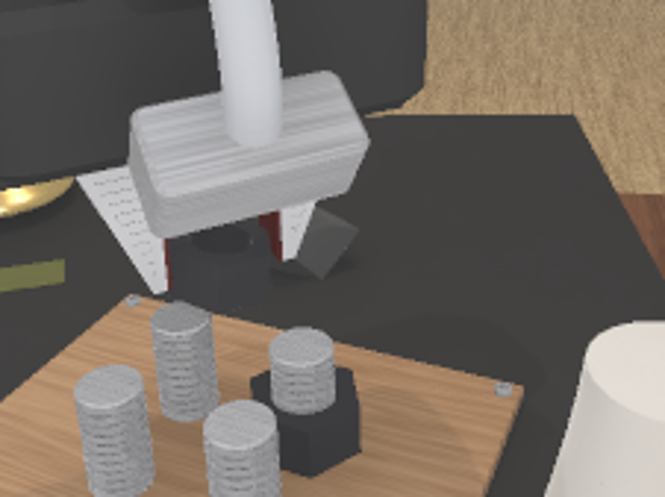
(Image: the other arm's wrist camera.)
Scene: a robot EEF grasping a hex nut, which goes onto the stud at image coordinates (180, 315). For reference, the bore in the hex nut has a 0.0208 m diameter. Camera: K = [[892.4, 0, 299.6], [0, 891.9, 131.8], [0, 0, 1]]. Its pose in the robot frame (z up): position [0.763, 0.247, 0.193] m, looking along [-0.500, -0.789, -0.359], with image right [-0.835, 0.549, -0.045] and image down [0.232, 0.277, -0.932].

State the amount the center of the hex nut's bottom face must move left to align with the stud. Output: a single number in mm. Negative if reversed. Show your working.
Bottom at (215, 283), stud at (180, 315)
Gap along the axis ≈ 3.4 mm
Pushed straight on, it lands at (216, 292)
Its miss has a component of 37.9 px right
Scale that way ≈ 3.11 px/mm
Offset = 37.9 / 3.11 = 12.2 mm
Answer: 12.2
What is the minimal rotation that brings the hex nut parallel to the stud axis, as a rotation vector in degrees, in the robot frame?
[5, 8, 0]
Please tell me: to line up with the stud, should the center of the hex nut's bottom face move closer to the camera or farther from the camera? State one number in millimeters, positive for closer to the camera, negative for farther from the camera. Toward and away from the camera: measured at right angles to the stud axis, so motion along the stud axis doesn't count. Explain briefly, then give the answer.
Bottom at (215, 283), stud at (180, 315)
Gap along the axis ≈ 3.4 mm
Pushed straight on, it lands at (216, 292)
Its miss has a component of 18.6 px farther from the camera
Scale that way ≈ 1.63 px/mm
Offset = 18.6 / 1.63 = 11.4 mm
Answer: 11.4
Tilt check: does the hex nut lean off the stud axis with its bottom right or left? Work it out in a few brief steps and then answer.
Bottom at (215, 283)
10 mm back along its center line: (218, 257)
If it were straight, that would be at (213, 257)
The difference has a component of 5.2 px right
At about 3.09 px/mm, that's 5.2 / 3.09 = 1.7 mm
Its tail end leans asin(1.7 / 10) = 10° that way, so its bottom points left
Answer: Left
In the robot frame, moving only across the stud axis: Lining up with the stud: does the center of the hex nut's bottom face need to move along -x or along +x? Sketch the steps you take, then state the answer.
Move right ≈ -12.2 mm, along [-0.91, 0.41, 0.00]
Move farther from the camera ≈ -11.4 mm, along [-0.41, -0.91, 0.00]
x: -12.2 × -0.91 + -11.4 × -0.41 = 15.8 mm
Answer: +x
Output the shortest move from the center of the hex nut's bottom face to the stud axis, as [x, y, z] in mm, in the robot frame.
[15.8, 5.4, 0.0]
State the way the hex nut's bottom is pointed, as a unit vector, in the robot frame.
[0.14, -0.09, -0.99]
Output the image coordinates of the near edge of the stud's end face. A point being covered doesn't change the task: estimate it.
(181, 331)
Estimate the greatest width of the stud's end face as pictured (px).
58
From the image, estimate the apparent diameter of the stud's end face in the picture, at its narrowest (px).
31
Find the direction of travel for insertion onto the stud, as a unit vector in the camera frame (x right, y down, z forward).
[0.04, 0.93, 0.36]
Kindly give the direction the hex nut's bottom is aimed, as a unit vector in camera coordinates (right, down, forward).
[-0.13, 0.93, 0.36]
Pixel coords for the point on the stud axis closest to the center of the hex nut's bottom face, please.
(179, 306)
